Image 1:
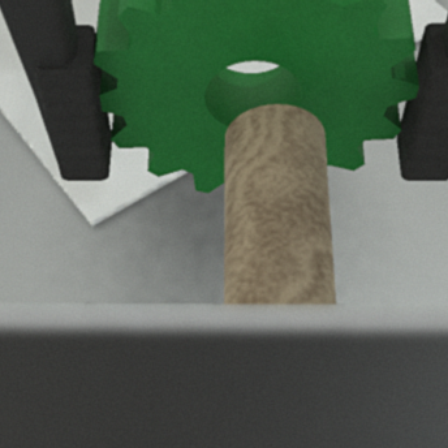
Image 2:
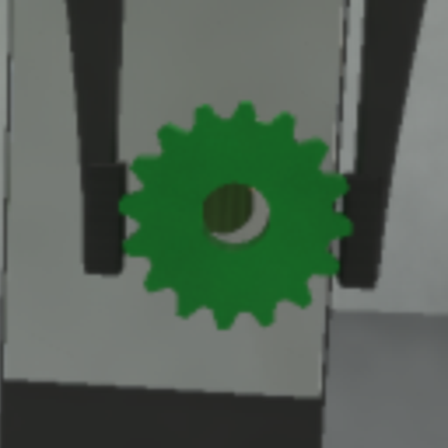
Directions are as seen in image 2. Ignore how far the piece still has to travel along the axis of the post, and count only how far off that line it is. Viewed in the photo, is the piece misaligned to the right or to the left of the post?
Right
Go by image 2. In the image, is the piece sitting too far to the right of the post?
Yes
